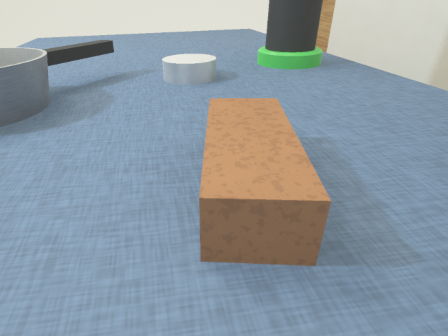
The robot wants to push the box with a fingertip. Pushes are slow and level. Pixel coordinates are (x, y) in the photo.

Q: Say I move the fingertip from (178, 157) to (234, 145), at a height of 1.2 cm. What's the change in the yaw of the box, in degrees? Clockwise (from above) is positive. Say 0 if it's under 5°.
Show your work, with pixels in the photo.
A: In the photo, it goes mostly right.
The center of mass is at (248, 159). Projected to the push's height, it's at (247, 165).
The push's line passes above the center of mass.
Pushing right, above the center of mass, turns it clockwise.
Answer: 24
